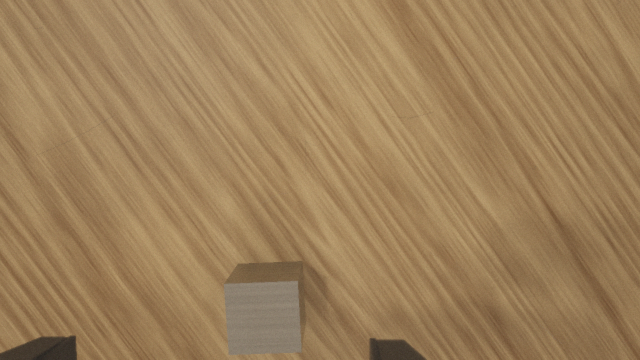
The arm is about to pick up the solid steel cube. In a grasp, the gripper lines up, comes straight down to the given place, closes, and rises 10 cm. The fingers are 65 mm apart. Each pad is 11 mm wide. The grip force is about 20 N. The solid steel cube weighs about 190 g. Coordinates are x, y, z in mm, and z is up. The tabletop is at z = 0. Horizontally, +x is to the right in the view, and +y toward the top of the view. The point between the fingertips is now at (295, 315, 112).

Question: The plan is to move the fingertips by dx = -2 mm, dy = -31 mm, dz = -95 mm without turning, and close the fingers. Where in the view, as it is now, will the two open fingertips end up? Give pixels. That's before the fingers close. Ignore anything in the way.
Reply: (193, 324) and (348, 325)

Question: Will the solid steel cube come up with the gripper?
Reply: Yes
